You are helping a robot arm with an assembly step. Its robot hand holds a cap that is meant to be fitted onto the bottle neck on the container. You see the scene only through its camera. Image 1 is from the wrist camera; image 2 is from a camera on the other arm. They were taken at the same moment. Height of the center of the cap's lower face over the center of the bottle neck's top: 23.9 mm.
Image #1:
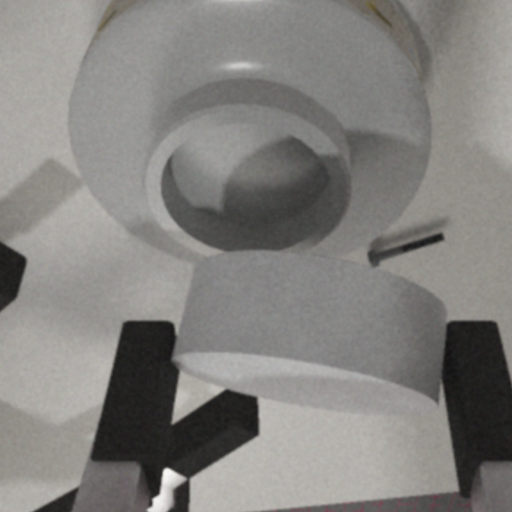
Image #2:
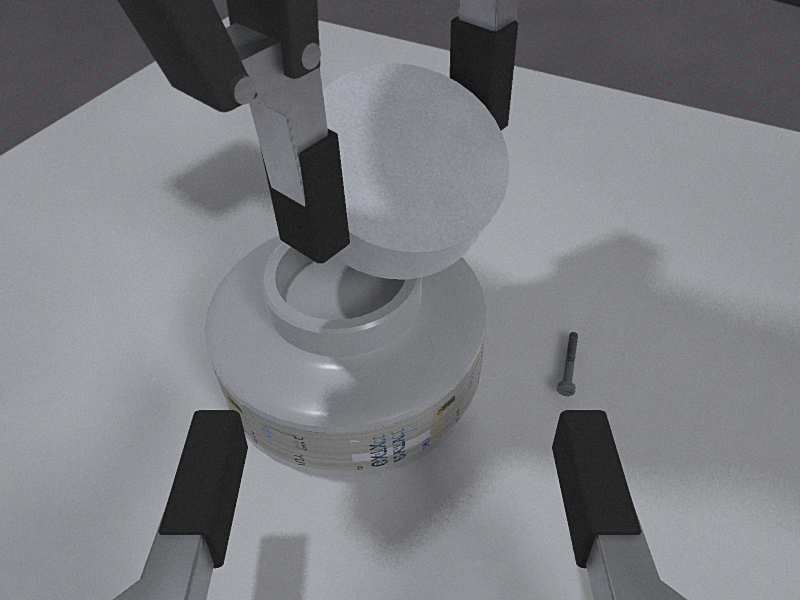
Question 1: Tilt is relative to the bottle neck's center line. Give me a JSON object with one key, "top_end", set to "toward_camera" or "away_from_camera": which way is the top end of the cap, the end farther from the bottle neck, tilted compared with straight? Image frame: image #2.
{"top_end": "toward_camera"}
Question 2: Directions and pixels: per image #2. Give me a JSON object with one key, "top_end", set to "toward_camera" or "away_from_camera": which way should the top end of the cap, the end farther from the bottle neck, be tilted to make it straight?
{"top_end": "away_from_camera"}
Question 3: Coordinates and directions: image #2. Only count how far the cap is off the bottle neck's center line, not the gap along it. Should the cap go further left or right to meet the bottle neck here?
left
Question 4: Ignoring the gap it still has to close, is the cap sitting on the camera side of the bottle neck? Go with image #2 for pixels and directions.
No
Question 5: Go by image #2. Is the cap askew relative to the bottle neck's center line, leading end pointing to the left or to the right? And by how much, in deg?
Left, 10.1°
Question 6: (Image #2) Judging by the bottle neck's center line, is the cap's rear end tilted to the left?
No
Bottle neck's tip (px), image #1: [247, 193]
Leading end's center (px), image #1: [318, 296]
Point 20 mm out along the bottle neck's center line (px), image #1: [240, 257]
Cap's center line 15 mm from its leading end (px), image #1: [306, 367]
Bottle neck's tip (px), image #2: [341, 270]
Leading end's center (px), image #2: [393, 189]
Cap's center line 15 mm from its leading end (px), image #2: [404, 161]
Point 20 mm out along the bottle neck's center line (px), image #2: [334, 217]
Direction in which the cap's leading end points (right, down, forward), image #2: [-0.19, 0.32, 0.93]
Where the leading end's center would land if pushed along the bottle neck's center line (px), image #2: [396, 253]
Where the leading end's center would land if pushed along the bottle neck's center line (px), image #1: [318, 218]
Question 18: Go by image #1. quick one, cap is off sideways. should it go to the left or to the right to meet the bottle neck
to the left
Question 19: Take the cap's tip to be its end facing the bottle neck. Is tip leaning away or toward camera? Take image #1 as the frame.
toward
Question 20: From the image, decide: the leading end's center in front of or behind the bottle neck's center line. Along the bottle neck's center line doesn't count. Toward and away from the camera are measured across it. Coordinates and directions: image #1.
Behind
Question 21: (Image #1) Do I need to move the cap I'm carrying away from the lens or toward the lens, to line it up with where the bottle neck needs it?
I need to move it toward the lens.
